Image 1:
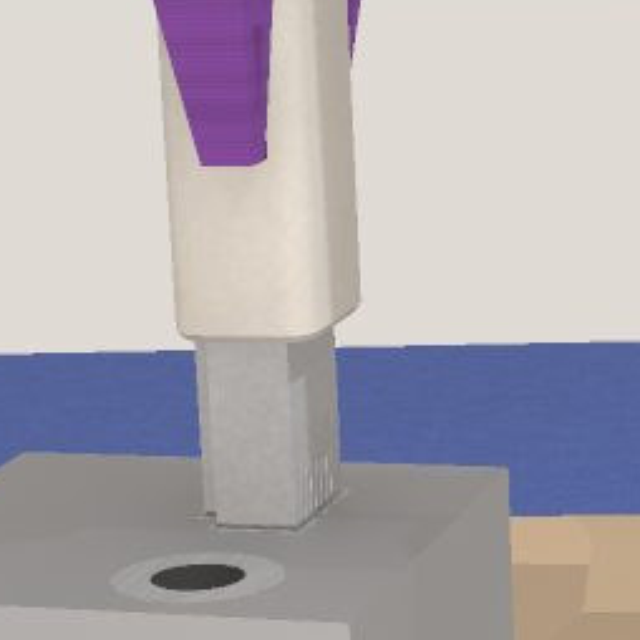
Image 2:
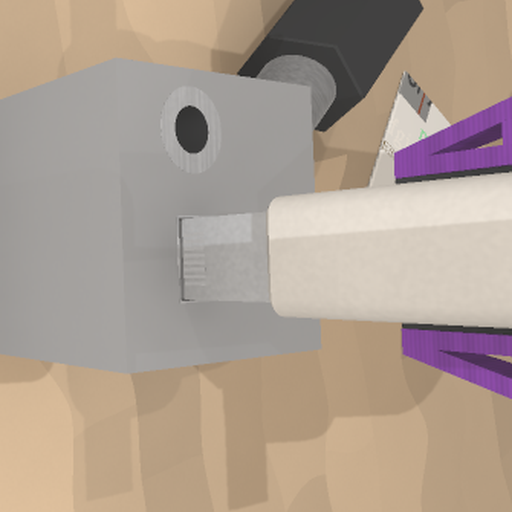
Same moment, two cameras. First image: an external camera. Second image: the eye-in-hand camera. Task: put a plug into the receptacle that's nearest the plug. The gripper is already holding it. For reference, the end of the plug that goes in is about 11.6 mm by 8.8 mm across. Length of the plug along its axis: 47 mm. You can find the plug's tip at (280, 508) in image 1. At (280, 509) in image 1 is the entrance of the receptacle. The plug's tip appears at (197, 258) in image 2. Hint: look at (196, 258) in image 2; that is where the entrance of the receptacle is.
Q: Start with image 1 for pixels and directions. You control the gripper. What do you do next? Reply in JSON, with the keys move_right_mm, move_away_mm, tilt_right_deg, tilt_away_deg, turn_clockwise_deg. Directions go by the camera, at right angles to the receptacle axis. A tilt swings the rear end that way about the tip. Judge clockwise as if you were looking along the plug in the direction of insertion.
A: {"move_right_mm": 0.0, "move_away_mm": 0.0, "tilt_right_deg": 0, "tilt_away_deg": 0, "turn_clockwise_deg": 0}
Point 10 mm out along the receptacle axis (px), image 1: (273, 387)
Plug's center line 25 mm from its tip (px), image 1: (263, 197)
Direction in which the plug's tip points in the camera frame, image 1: [0.06, 0.97, 0.25]
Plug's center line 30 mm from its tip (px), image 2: (422, 252)
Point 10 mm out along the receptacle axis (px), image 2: (258, 257)
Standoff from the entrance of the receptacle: 0 mm
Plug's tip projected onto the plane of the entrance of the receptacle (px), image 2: (196, 258)
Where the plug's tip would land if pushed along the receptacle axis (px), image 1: (280, 509)
